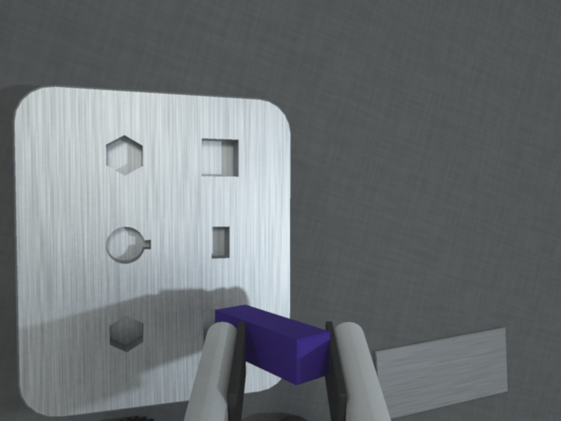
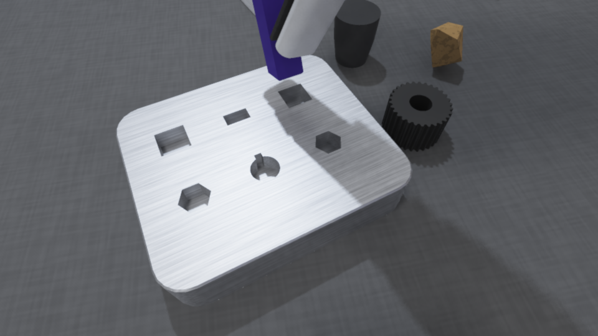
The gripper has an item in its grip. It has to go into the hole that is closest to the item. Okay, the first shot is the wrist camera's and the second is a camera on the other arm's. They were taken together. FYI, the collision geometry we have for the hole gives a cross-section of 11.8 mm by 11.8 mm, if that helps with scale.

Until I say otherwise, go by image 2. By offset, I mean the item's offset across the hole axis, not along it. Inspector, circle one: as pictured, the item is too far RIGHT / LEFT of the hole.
Left
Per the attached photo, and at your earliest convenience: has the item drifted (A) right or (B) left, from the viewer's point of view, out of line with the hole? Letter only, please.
B
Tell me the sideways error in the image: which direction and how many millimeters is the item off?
Left, 3.6 mm
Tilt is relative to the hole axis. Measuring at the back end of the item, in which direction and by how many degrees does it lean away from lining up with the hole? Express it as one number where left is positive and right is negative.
+8.1°
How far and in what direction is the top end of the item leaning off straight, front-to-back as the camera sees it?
19.5° away from the camera
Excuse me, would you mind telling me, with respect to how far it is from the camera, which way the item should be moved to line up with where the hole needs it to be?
Farther from the camera
